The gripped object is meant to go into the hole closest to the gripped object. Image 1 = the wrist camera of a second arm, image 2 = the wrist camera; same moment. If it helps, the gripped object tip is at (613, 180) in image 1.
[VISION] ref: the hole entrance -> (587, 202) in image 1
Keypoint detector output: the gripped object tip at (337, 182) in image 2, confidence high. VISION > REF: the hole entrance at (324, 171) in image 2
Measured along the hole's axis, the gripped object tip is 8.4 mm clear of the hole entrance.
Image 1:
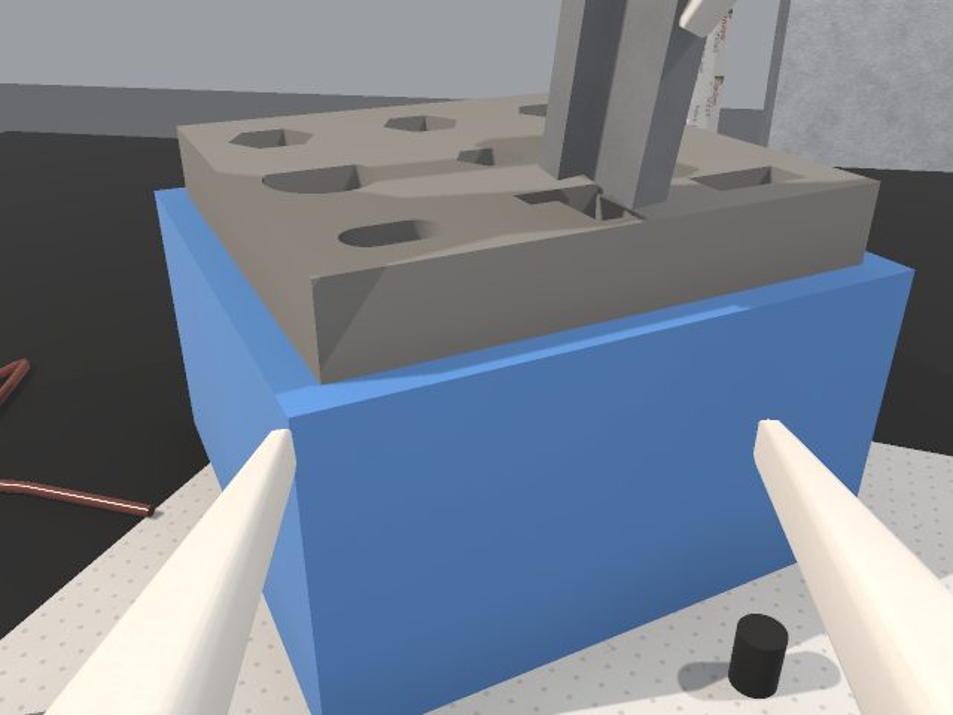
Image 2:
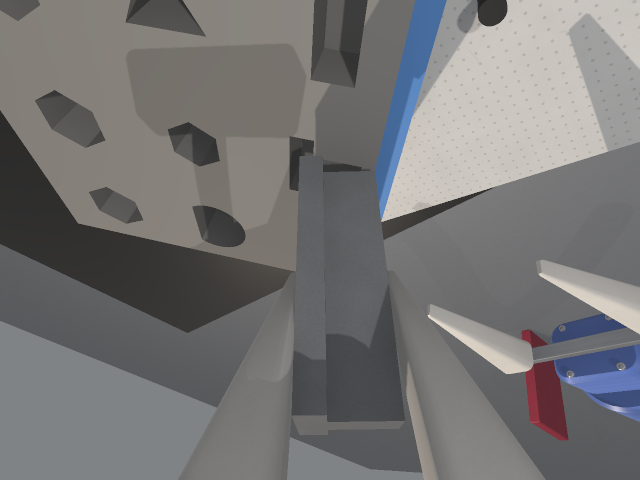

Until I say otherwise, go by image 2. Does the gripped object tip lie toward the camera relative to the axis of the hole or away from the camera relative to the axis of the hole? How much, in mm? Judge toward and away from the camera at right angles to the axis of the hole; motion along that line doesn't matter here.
toward, 4.4 mm
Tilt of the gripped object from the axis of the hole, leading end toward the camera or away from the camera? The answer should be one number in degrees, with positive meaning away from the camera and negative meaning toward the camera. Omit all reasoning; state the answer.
0
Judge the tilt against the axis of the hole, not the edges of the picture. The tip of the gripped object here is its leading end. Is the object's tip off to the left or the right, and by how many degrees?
The left, 13°
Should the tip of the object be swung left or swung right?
It should be swung right.
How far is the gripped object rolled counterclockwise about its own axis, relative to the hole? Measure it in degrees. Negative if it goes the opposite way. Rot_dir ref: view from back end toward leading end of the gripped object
+5
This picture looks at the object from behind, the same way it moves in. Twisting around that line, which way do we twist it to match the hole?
Clockwise.
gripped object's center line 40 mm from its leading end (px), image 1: (641, 44)
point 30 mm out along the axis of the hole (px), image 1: (594, 101)
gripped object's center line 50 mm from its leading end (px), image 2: (342, 280)
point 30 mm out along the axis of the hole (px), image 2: (309, 219)
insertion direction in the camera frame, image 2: [0.21, -0.78, 0.59]
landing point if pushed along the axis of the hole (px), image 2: (341, 169)
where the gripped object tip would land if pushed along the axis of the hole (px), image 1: (611, 207)
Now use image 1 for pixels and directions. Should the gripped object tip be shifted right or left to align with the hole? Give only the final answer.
left
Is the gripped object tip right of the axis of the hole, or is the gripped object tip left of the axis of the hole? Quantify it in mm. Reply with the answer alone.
right, 7.3 mm
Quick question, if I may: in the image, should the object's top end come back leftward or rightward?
It should come back 6° leftward.
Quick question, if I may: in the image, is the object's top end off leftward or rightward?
It is off 6° rightward.
